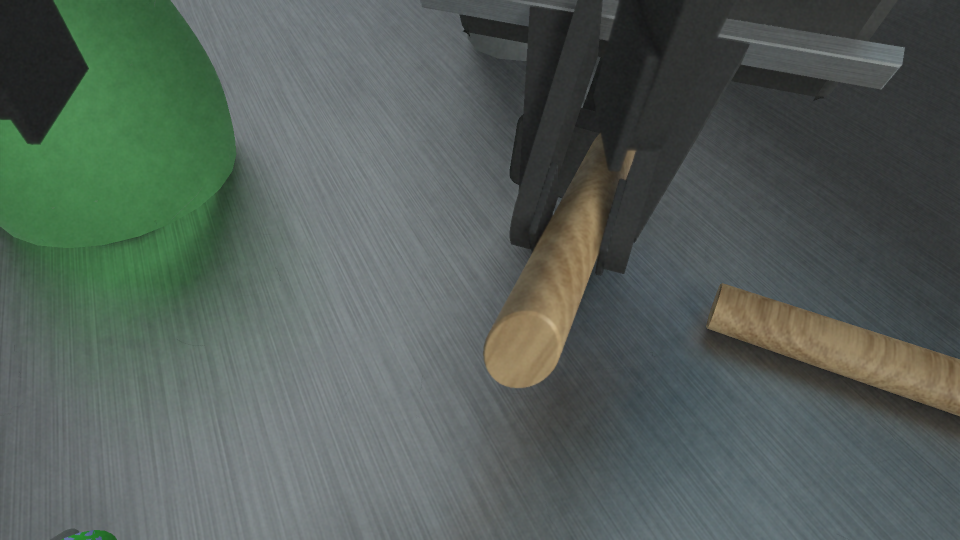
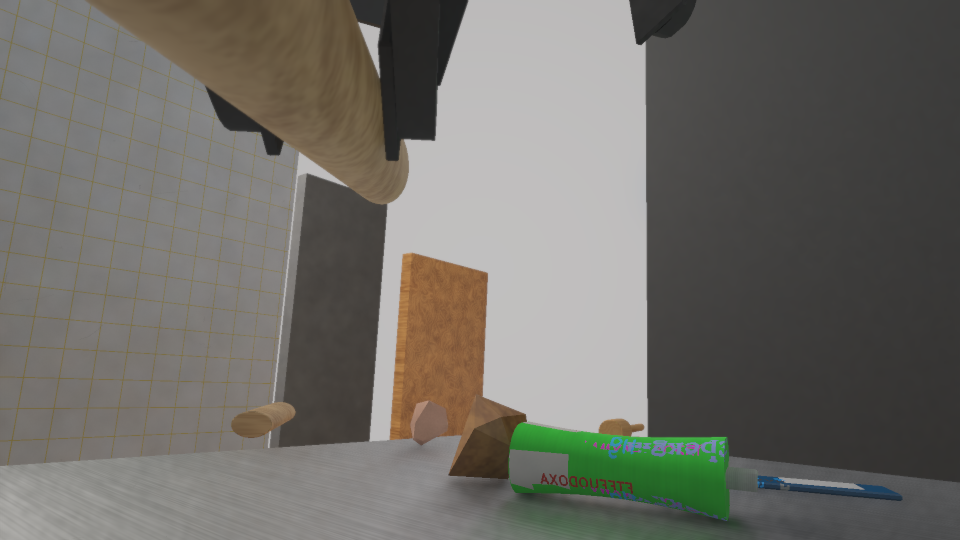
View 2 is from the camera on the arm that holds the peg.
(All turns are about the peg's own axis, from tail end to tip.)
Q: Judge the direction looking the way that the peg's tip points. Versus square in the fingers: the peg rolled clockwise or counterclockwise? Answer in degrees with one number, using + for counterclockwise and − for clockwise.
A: 17
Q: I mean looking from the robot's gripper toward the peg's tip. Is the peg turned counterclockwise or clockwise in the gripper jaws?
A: counterclockwise
